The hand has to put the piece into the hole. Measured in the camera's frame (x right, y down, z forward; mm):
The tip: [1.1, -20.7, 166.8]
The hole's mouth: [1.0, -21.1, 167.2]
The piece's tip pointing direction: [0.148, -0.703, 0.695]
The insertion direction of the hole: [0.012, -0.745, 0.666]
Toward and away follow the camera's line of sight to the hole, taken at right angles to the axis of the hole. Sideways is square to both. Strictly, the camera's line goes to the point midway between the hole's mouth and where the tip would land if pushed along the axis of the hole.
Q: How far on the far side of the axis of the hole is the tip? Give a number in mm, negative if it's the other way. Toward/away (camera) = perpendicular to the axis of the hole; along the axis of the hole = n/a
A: -0.1

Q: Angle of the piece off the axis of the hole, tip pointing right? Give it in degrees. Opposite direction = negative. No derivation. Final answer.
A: 8

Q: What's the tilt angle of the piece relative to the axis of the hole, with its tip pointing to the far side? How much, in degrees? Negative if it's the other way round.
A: 3
